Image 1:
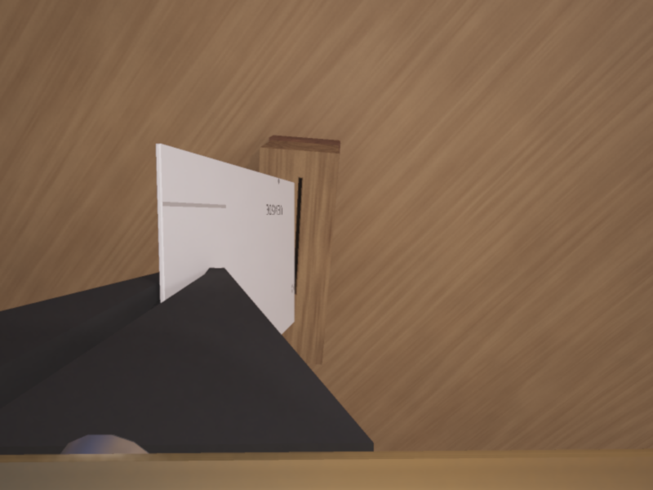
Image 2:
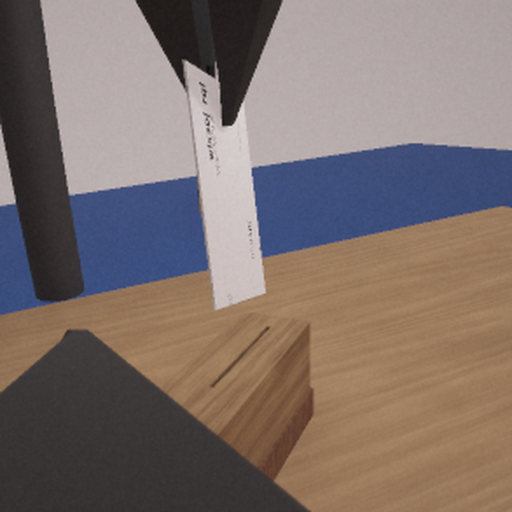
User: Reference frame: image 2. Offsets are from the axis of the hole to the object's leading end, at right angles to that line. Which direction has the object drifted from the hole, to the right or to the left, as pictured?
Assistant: It has drifted to the right.
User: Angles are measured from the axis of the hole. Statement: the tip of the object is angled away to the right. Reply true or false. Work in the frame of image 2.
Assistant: true
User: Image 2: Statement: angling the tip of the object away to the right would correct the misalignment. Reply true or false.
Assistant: false
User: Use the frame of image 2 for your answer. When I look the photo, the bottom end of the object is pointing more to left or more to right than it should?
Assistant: right
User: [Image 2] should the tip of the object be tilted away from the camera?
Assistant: yes
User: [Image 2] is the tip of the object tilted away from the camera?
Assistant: no
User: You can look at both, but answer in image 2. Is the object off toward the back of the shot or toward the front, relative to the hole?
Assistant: Toward the back
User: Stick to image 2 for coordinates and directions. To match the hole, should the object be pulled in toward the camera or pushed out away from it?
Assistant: Pulled in
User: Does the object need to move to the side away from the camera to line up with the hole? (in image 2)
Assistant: No
